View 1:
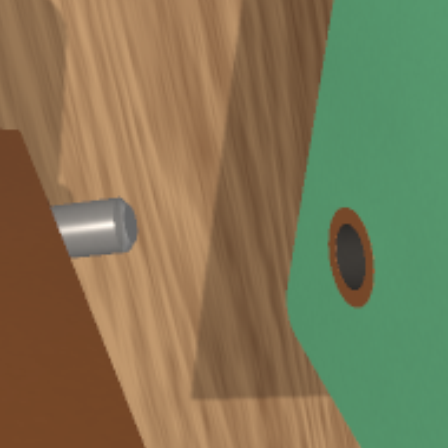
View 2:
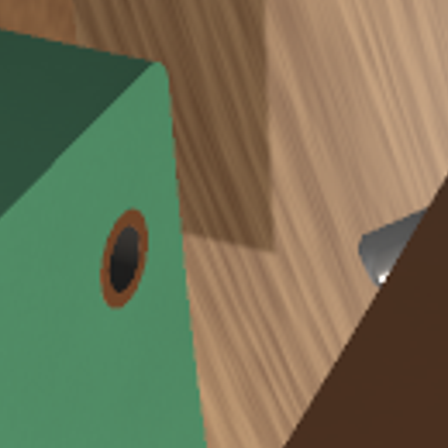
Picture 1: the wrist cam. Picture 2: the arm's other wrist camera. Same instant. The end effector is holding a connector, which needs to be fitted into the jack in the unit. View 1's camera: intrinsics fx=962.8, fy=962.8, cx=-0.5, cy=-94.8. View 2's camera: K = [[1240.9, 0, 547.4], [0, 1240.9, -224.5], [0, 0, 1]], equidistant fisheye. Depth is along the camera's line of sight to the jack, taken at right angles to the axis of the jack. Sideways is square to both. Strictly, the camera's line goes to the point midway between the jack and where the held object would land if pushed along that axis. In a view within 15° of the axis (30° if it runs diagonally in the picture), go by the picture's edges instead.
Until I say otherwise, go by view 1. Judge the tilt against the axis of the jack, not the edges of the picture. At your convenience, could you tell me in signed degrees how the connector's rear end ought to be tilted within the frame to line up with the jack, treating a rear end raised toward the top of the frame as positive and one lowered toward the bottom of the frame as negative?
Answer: +5.2°

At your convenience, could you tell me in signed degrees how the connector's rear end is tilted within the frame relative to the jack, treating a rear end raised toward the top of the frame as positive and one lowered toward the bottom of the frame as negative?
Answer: -5.2°

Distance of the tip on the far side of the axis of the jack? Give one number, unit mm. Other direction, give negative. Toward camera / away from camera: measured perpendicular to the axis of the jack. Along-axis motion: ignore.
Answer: 5.3

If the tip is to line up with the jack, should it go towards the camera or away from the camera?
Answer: towards

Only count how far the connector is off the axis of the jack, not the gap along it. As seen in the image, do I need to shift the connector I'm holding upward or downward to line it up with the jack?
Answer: downward

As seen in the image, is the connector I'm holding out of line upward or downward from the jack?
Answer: upward

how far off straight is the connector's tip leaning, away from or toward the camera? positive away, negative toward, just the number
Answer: -34.1°

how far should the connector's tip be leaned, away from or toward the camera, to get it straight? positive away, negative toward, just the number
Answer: +34.1°
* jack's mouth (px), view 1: (350, 256)
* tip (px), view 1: (130, 223)
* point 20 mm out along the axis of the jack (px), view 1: (155, 258)
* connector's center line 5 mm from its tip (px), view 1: (86, 229)
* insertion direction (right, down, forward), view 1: [0.99, 0.03, 0.12]
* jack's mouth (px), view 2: (124, 259)
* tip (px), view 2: (366, 266)
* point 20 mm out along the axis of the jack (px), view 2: (334, 307)
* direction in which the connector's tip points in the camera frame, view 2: [-0.90, 0.39, -0.17]
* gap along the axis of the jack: 21.0 mm
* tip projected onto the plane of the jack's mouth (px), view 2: (153, 220)
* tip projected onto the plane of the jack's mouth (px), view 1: (323, 222)

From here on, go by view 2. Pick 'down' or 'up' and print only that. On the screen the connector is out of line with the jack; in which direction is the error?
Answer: up

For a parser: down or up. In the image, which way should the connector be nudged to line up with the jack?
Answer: down
